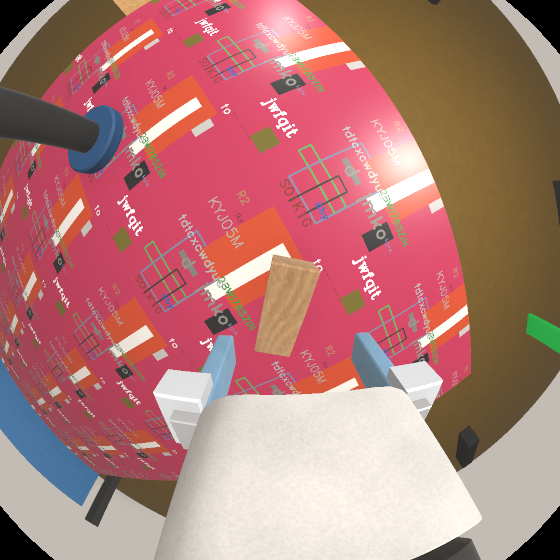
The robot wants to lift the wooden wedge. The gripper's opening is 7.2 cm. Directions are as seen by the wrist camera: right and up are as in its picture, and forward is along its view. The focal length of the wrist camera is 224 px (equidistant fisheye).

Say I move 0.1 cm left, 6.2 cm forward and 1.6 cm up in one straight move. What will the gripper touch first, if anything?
Nothing
